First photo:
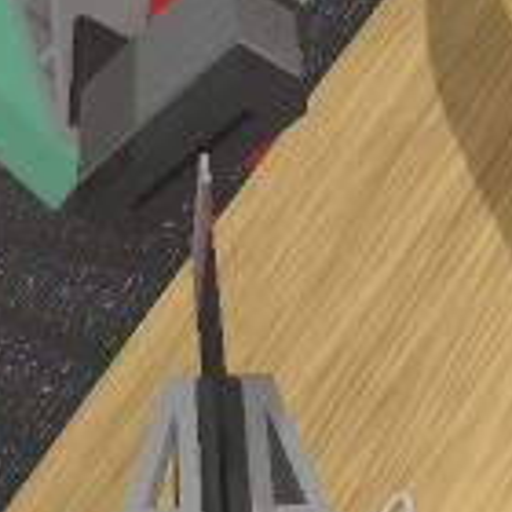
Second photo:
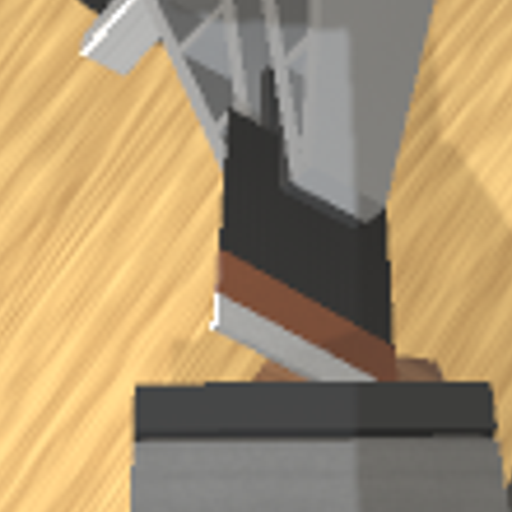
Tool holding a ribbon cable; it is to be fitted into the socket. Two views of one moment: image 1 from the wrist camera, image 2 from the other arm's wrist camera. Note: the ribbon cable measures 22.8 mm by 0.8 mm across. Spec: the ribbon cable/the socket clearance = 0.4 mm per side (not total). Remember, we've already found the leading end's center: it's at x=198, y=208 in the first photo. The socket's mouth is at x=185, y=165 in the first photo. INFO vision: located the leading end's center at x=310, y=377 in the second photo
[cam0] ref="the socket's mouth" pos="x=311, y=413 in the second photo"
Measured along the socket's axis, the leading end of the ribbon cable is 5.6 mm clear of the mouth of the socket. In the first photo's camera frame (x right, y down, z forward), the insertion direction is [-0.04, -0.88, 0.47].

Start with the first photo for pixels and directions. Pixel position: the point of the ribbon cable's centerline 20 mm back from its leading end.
x=211, y=361

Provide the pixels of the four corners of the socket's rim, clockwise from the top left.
x=122, y=211, x=245, y=110, x=255, y=116, x=132, y=215

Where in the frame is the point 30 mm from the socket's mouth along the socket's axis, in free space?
x=194, y=385

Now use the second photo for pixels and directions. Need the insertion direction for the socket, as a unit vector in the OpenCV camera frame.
[0.04, 0.88, -0.48]

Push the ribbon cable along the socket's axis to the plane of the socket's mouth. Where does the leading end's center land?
x=312, y=425

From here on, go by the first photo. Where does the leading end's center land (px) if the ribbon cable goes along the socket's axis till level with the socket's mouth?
x=196, y=172

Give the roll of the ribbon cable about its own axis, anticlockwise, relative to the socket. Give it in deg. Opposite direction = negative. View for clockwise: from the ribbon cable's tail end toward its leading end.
+37

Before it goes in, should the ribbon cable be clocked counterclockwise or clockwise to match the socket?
clockwise

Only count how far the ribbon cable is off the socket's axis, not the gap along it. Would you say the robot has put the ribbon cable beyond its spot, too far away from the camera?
Yes

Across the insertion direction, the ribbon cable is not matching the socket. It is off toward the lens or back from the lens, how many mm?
Back from the lens, 1 mm.

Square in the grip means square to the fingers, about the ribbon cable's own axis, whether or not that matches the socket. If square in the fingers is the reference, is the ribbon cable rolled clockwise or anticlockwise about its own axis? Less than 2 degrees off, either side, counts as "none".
none

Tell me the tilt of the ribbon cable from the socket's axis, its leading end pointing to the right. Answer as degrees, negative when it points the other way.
-2

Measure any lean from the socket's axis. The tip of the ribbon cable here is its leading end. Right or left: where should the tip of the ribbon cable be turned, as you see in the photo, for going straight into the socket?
right

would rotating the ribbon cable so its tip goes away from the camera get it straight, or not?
yes

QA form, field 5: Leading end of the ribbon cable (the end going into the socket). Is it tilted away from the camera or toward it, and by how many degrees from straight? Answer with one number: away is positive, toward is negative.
-5°

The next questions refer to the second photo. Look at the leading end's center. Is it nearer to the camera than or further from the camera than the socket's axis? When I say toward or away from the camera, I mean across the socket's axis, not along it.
further
